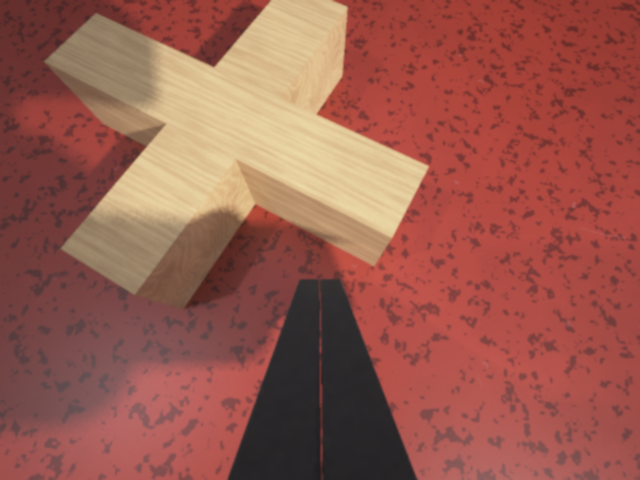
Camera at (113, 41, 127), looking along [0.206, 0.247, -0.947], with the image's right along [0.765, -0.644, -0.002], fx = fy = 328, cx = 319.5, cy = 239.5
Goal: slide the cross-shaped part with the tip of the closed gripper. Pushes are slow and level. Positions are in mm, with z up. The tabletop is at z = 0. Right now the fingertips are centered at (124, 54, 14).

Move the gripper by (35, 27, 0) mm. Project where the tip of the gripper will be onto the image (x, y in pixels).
(343, 185)

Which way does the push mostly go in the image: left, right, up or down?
up

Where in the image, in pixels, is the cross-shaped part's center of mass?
(236, 140)

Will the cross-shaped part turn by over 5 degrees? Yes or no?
Yes
